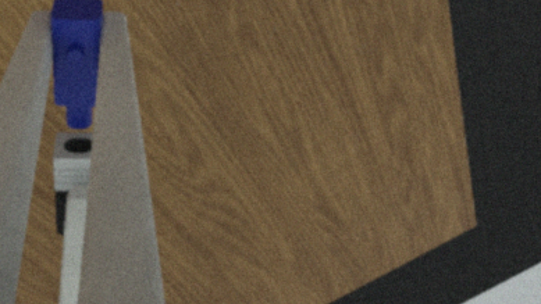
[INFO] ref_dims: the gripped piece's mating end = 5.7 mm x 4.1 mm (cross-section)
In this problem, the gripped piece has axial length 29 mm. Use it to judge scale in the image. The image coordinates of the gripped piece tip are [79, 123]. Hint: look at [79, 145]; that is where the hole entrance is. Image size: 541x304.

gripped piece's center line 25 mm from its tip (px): [77, 26]
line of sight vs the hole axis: 50°
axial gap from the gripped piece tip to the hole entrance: 3.0 mm
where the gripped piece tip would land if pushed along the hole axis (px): [79, 134]

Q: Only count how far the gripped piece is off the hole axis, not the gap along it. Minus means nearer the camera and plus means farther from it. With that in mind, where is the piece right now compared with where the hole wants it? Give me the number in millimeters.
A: +3.9 mm

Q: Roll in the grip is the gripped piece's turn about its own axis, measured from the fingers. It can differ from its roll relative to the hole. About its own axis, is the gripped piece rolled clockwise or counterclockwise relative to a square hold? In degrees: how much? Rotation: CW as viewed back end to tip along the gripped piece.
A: clockwise, 1°

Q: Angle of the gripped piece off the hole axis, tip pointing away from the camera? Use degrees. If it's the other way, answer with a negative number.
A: 0

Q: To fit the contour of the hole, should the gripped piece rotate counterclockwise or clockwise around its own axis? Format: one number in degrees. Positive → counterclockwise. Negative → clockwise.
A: 1

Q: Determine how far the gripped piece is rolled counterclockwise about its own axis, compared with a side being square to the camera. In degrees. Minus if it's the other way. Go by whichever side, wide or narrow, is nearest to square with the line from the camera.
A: -5
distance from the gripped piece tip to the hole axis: 3.9 mm
